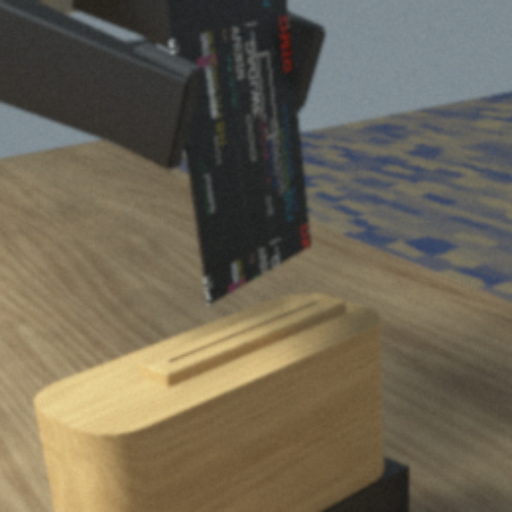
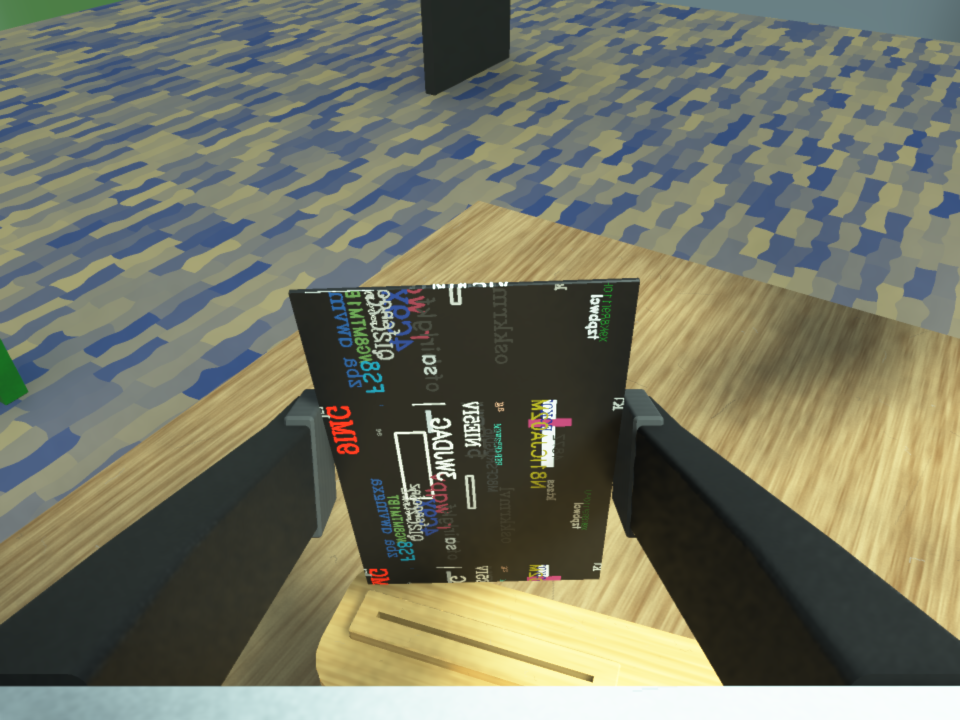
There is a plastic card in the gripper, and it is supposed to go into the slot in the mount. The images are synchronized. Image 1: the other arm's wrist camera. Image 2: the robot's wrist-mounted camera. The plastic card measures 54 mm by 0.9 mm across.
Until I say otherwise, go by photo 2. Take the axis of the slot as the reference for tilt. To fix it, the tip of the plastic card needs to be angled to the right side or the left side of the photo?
It needs to be angled to the left side.
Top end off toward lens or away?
toward
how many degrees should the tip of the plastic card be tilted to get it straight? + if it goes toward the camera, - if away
+4°
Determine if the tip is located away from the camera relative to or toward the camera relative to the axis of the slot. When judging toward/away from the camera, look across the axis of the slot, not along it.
Away
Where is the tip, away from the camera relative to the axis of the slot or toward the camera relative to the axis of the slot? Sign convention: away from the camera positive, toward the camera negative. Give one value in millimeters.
+6.7
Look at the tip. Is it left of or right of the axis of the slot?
Right
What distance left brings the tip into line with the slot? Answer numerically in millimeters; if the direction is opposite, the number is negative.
+0.6
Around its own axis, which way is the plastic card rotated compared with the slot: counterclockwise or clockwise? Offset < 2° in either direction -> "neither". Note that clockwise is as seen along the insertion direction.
Counterclockwise
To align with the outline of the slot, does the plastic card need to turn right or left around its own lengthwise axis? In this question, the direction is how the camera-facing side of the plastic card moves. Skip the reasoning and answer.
Left
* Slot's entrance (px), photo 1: (247, 330)
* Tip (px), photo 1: (263, 273)
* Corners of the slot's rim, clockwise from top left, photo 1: (168, 360), (314, 301), (318, 302), (172, 361)
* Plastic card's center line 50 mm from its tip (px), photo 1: (239, 73)
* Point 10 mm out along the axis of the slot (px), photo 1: (244, 295)
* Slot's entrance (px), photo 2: (481, 645)
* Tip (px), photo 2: (483, 580)
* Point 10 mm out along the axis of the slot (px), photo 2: (480, 622)
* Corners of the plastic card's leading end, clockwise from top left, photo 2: (374, 581), (592, 576), (593, 579), (373, 585)
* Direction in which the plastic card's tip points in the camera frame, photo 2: [0.04, 0.73, 0.68]
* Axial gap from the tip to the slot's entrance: 16.7 mm
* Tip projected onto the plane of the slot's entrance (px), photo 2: (483, 620)
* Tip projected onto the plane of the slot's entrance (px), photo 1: (267, 333)
